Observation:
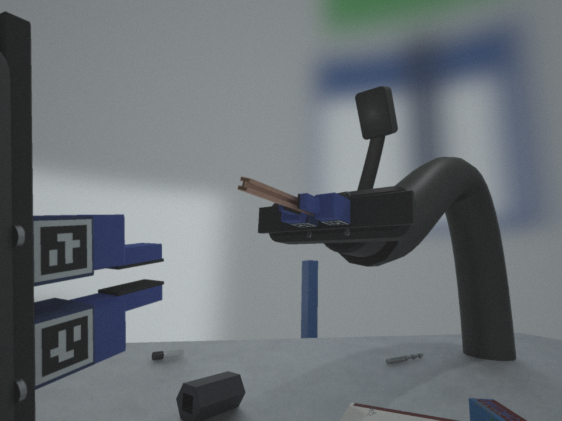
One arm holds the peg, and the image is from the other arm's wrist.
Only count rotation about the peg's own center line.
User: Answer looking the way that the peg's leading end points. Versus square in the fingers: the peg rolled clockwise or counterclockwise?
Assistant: counterclockwise

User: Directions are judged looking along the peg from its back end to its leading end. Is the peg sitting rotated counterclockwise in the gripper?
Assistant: yes

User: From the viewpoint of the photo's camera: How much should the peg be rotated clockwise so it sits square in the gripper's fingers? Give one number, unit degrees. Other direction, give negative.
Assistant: -17

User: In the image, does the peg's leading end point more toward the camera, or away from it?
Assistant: toward

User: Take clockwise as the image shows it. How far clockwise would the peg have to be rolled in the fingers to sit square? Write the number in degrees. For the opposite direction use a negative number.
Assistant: -17
